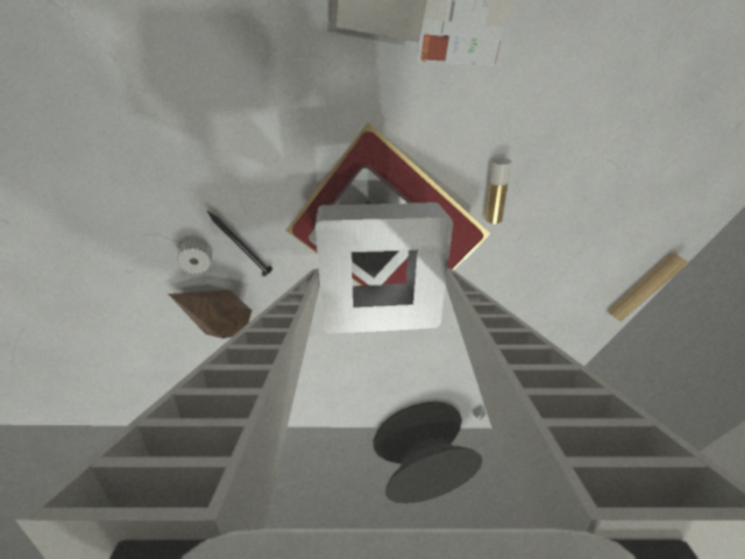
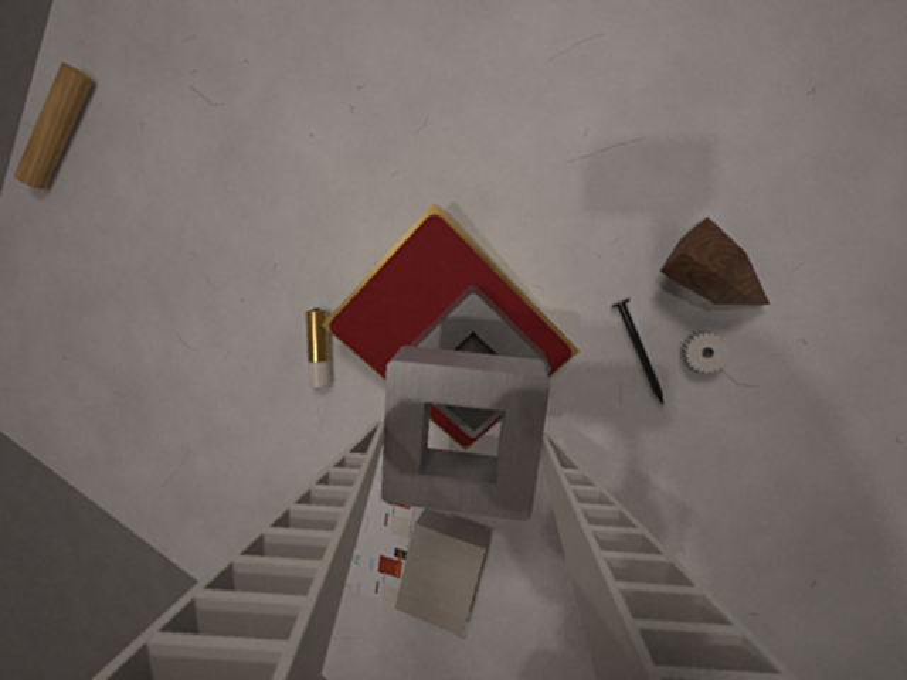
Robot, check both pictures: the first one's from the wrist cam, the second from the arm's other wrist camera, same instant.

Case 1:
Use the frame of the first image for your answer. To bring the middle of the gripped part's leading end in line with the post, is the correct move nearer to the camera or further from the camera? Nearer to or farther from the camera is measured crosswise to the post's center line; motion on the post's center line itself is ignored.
Further

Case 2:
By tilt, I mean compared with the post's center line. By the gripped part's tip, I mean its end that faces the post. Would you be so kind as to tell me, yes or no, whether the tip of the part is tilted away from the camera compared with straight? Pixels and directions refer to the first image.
No

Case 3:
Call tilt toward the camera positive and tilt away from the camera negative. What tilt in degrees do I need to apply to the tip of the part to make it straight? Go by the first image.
-4°

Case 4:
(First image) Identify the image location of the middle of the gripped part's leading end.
(379, 259)

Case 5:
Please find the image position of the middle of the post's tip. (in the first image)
(371, 253)

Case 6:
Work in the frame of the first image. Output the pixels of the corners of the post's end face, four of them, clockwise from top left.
(368, 225), (400, 250), (373, 278), (342, 255)

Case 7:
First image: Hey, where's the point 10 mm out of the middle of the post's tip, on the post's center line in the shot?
(371, 259)

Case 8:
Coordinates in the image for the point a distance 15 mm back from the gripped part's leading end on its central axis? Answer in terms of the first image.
(382, 273)

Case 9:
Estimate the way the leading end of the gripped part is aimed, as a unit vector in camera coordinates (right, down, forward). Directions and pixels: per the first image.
[-0.09, -0.49, 0.87]

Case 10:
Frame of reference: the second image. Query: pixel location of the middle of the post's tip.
(474, 400)

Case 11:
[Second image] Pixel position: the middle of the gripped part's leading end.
(465, 419)

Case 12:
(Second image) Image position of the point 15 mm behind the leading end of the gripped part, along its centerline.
(462, 435)

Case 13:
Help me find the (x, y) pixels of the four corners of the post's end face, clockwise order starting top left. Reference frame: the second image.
(438, 400), (474, 367), (509, 400), (474, 431)

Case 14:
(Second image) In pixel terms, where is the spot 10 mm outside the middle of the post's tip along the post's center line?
(474, 410)

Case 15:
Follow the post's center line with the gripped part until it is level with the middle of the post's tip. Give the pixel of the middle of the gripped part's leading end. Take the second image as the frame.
(465, 403)

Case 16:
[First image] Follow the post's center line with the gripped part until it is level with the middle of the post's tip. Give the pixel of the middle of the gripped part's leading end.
(378, 249)

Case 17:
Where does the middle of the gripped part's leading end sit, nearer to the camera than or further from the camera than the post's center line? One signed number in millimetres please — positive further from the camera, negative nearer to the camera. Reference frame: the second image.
+2
